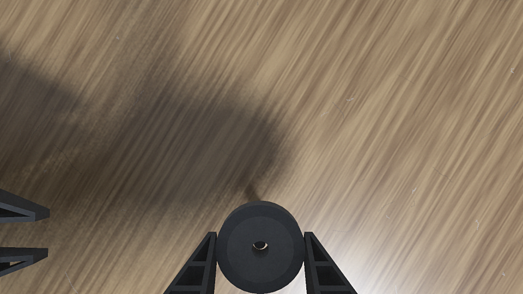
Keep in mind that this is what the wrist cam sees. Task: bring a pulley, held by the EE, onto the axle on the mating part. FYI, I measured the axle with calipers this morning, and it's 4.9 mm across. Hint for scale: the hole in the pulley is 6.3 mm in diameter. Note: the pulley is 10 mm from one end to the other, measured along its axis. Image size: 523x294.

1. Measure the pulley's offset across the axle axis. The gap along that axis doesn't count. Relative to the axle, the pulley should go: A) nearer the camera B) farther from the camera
B
